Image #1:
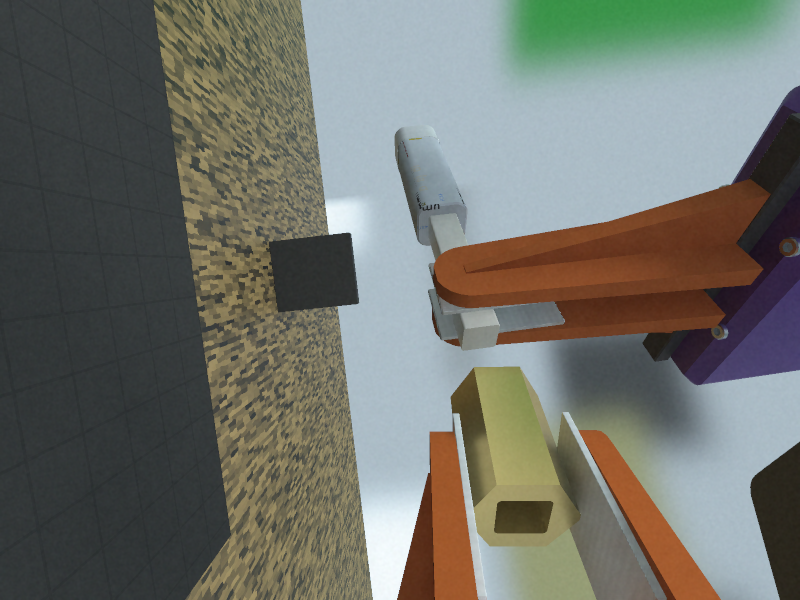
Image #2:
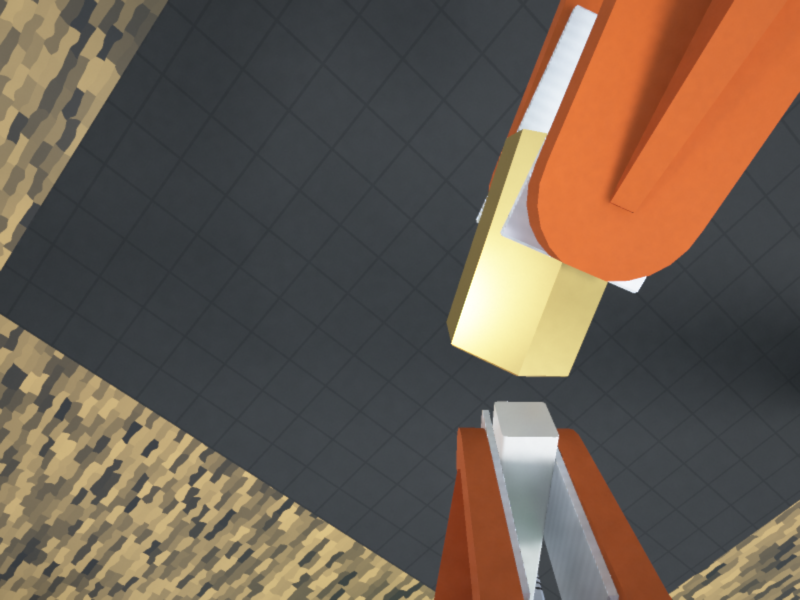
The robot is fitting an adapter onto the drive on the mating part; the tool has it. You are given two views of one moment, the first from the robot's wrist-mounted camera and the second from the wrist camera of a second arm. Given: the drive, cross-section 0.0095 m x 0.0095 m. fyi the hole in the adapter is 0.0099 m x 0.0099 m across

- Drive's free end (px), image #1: (480, 338)
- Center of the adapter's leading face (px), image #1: (493, 395)
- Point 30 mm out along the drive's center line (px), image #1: (517, 447)
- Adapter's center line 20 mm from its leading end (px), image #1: (509, 462)
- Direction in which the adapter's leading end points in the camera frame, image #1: [0.03, -0.50, 0.86]
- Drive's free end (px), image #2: (524, 418)
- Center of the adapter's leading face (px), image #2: (502, 348)
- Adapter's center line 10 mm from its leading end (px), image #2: (523, 292)
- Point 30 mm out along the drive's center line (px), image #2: (542, 257)
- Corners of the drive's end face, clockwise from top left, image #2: (493, 401), (544, 401), (559, 437), (502, 436)
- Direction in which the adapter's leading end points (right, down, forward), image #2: [-0.27, 0.93, 0.26]
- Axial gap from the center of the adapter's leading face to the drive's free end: 14.3 mm
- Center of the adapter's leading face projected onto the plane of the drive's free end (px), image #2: (496, 418)
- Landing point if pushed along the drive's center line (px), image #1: (478, 349)
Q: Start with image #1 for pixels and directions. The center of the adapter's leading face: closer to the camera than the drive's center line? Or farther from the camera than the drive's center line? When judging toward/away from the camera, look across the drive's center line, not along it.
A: Farther
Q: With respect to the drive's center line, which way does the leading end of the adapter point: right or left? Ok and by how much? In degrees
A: 3° right
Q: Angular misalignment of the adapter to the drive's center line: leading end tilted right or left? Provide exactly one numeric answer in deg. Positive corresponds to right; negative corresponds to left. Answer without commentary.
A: 3
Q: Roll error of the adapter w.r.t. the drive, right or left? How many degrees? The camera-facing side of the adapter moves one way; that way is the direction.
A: 0°
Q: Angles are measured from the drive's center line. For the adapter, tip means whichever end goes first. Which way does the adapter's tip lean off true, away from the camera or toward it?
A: Away
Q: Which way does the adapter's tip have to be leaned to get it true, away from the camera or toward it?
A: Toward
